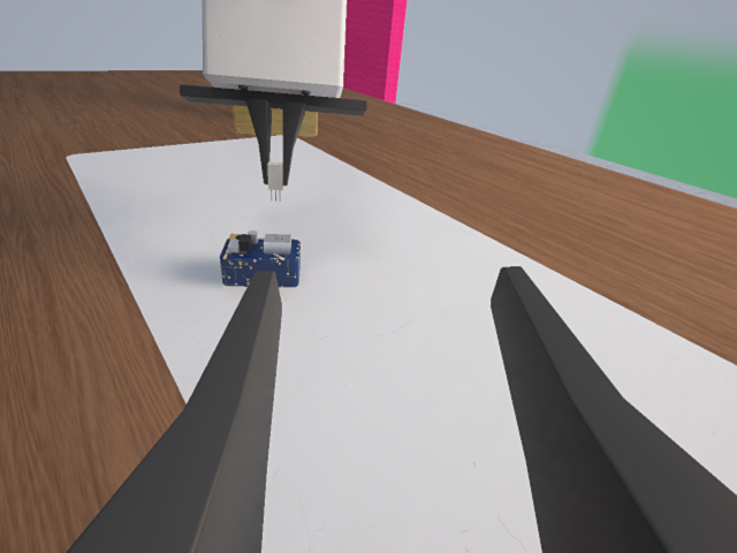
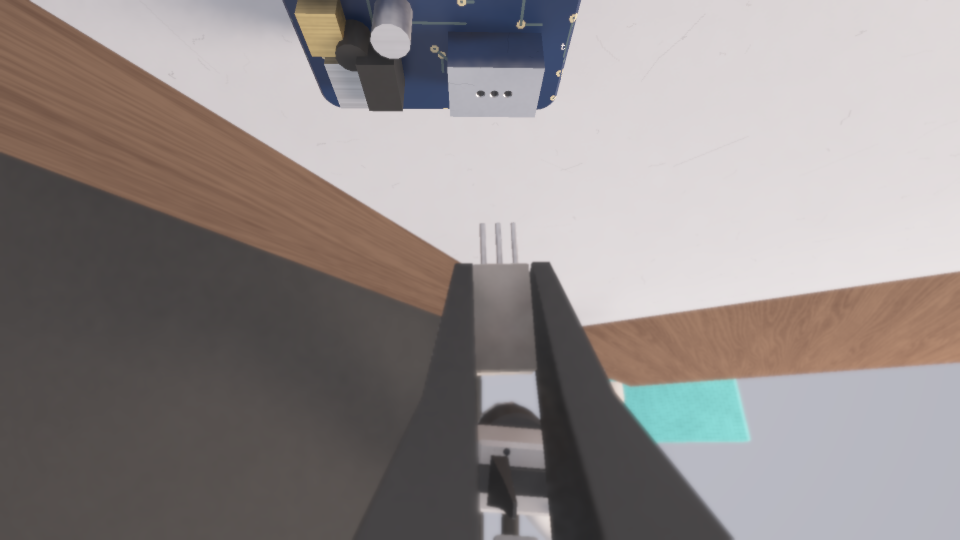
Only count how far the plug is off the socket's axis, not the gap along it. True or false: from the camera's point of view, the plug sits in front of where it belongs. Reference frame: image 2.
False
